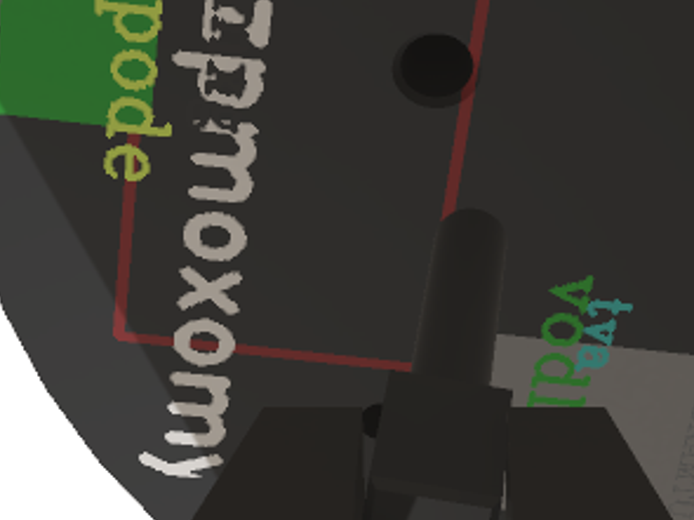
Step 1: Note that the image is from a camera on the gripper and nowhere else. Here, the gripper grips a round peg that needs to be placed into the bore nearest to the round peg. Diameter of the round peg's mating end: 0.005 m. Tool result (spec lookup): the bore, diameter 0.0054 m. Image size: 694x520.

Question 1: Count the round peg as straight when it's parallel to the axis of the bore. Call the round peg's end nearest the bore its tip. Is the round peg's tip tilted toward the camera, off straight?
No.
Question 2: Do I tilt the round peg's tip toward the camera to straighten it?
Yes.
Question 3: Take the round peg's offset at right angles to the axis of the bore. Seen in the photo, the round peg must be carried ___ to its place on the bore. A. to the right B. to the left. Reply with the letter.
B
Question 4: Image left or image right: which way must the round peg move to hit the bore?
Image left
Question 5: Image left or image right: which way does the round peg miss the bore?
Image right
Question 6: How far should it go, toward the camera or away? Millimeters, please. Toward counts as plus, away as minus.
+6 mm
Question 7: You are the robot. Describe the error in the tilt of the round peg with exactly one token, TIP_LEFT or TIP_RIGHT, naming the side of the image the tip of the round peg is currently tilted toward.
TIP_RIGHT
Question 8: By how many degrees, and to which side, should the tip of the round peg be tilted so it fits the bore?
5° to the left
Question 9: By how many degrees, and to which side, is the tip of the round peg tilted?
5° to the right
